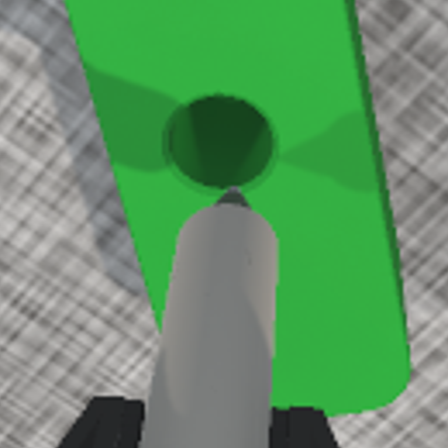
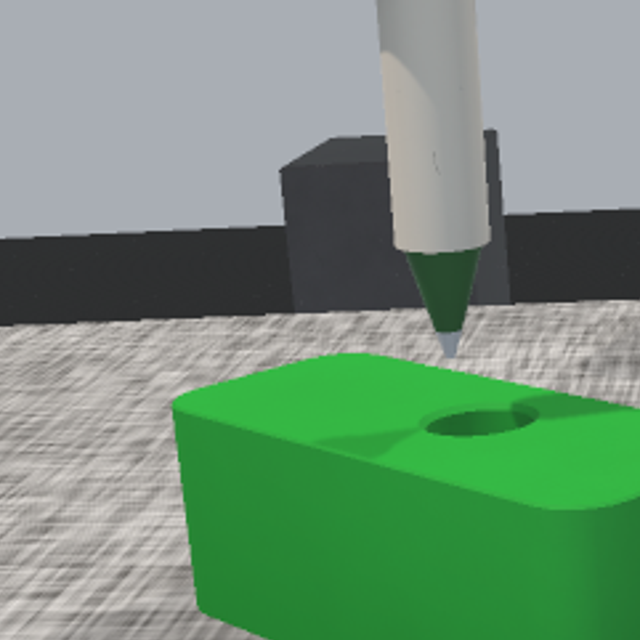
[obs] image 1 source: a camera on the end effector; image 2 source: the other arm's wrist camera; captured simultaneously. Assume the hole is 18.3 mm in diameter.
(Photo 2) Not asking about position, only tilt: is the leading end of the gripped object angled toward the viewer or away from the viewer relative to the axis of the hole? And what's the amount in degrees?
away, 2°
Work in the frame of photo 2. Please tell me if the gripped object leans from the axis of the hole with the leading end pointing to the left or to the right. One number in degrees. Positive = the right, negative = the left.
-1
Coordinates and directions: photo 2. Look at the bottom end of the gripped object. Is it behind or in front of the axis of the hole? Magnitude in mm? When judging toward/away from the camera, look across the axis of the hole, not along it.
behind, 0.9 mm
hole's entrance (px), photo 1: (220, 145)
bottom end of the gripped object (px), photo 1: (234, 190)
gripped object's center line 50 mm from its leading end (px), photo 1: (214, 361)
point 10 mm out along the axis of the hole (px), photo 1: (216, 173)
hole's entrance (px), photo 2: (479, 418)
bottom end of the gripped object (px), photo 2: (450, 357)
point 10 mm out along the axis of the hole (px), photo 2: (474, 361)
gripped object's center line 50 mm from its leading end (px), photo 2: (429, 55)
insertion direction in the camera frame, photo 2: [0.06, 0.96, 0.26]
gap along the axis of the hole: 10.7 mm
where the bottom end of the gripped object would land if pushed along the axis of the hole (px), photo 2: (456, 419)
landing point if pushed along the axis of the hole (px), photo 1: (237, 159)
